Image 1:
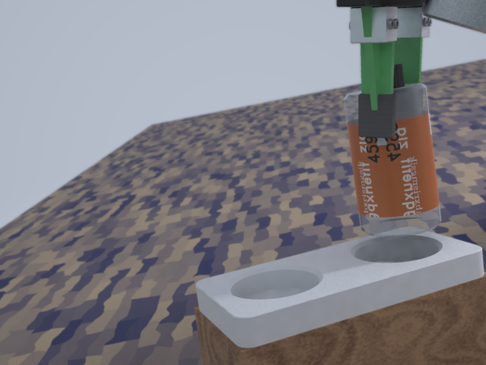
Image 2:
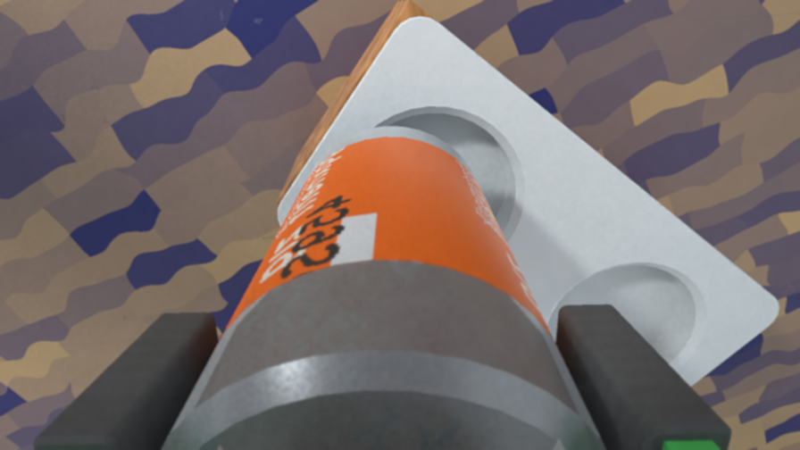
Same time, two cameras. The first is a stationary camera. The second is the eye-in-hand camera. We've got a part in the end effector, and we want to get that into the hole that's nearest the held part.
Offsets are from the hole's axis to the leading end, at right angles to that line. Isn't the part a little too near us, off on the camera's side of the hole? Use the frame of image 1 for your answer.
No
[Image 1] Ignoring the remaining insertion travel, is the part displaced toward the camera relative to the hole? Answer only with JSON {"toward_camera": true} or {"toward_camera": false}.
{"toward_camera": false}
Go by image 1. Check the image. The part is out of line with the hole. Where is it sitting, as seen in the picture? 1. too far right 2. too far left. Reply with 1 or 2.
1
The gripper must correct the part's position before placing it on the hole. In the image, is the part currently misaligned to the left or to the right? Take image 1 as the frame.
To the right
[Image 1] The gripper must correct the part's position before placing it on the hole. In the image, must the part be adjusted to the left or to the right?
To the left
